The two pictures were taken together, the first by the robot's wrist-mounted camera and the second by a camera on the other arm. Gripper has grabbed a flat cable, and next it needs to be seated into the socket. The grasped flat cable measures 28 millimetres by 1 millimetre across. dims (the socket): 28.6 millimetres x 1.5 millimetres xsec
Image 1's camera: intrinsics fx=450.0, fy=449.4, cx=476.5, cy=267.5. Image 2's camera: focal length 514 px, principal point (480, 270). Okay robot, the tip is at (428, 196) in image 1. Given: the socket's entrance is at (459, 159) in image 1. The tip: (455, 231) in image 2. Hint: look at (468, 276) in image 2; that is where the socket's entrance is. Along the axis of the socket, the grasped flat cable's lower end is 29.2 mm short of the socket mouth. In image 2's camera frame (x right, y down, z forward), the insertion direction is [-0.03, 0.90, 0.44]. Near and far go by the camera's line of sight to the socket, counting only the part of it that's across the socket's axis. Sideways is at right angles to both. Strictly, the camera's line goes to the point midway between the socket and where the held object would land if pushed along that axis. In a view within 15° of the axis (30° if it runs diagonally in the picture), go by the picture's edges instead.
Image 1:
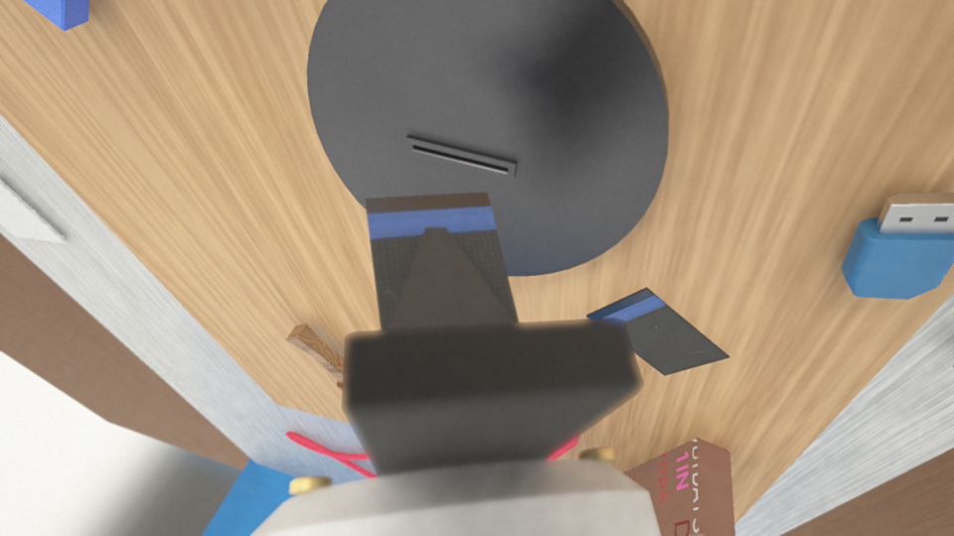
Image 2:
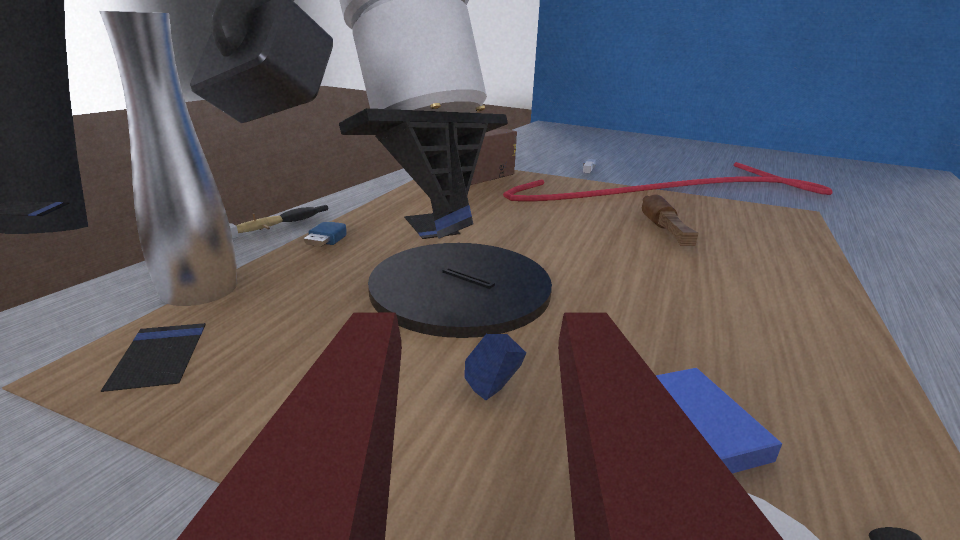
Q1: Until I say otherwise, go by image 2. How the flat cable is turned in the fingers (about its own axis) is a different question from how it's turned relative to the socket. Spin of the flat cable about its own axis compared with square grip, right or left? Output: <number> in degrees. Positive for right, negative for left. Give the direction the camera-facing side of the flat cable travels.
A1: -4
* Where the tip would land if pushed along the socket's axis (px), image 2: (454, 281)
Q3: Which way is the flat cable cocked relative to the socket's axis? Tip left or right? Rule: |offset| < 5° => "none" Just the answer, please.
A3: Right
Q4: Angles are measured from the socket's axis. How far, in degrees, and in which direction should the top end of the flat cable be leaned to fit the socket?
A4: 13° to the right
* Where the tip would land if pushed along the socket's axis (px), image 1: (467, 129)
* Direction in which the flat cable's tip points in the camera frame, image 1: [-0.20, -0.91, 0.37]
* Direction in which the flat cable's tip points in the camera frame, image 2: [0.20, 0.97, -0.10]
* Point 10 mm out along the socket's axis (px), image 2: (468, 259)
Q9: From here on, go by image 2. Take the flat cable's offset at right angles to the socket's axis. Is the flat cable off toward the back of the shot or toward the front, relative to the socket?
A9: Toward the front
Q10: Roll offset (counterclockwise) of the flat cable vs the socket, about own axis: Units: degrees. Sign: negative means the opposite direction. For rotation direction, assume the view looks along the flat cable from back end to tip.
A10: -9
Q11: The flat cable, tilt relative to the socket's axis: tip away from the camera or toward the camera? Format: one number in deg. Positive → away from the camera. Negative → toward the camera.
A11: -32
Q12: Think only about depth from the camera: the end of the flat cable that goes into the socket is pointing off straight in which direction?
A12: Toward the camera
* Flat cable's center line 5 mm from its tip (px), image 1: (431, 215)
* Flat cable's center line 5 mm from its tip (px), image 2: (453, 222)
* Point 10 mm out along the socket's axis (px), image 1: (447, 179)
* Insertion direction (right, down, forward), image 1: [0.30, -0.71, 0.64]
